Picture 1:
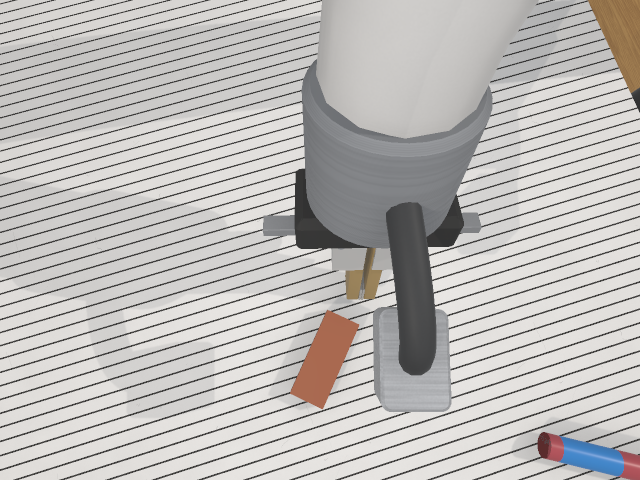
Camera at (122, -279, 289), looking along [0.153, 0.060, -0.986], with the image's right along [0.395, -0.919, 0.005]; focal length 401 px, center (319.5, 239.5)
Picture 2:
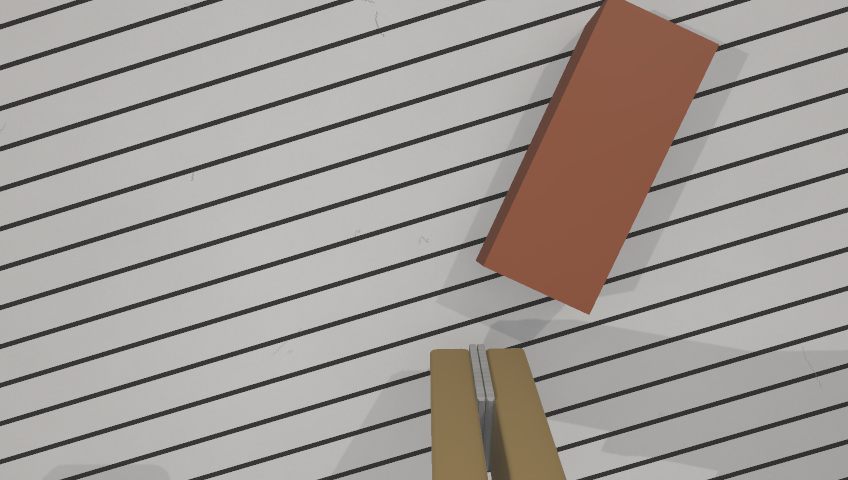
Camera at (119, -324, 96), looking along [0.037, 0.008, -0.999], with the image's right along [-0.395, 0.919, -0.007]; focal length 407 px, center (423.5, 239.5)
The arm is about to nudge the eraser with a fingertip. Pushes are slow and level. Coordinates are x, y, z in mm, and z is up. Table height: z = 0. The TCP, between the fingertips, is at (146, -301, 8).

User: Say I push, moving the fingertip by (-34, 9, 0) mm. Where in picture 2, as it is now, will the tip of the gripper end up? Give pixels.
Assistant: (576, 252)

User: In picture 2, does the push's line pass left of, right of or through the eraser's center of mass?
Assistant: Right of it

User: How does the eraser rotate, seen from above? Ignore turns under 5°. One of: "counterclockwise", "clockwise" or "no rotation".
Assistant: counterclockwise

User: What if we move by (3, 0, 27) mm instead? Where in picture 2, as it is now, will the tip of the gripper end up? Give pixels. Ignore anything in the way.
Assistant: (488, 464)
